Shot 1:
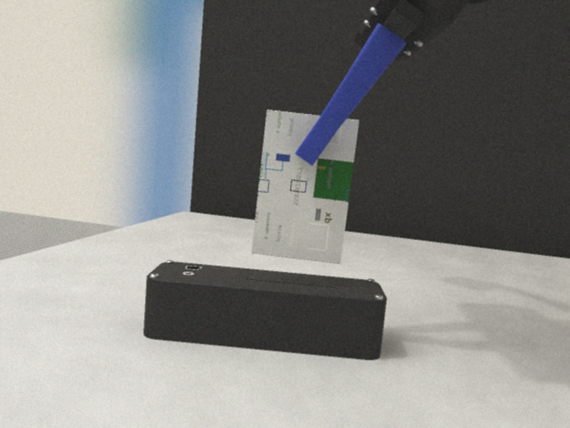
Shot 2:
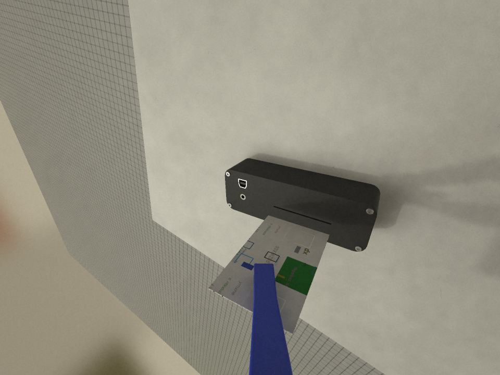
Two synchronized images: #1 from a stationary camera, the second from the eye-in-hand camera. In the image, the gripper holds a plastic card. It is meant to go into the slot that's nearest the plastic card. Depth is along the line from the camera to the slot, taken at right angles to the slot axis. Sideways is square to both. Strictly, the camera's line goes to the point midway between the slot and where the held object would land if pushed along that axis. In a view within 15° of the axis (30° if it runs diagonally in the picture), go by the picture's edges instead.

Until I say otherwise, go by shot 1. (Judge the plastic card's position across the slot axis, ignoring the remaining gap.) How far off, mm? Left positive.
-2 mm

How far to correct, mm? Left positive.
2 mm
